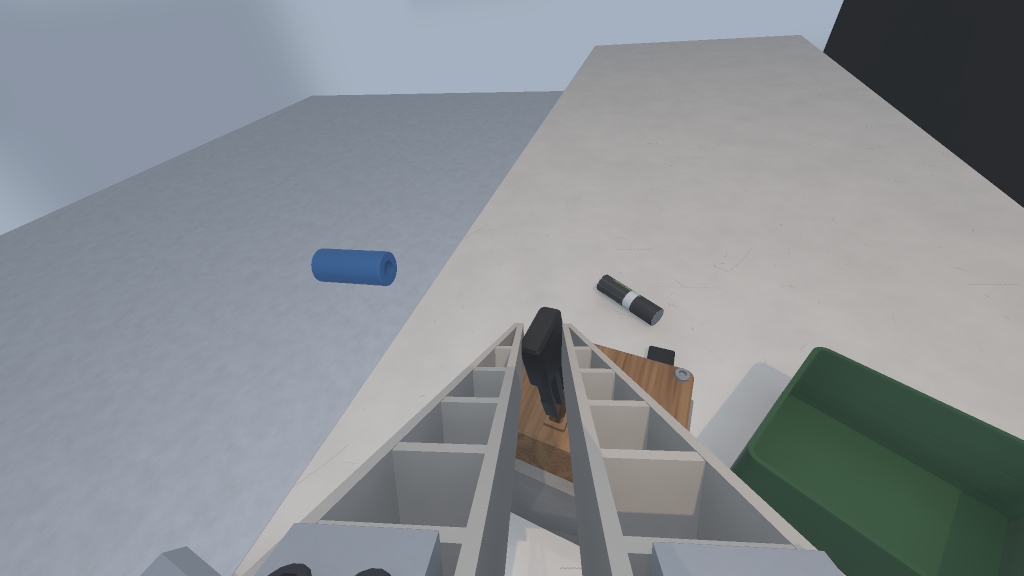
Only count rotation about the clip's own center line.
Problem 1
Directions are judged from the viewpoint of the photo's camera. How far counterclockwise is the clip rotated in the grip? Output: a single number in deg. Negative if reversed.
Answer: -24

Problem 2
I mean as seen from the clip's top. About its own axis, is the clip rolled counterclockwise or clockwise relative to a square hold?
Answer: clockwise

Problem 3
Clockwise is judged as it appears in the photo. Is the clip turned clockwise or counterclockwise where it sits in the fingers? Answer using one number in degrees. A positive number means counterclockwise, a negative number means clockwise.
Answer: -24
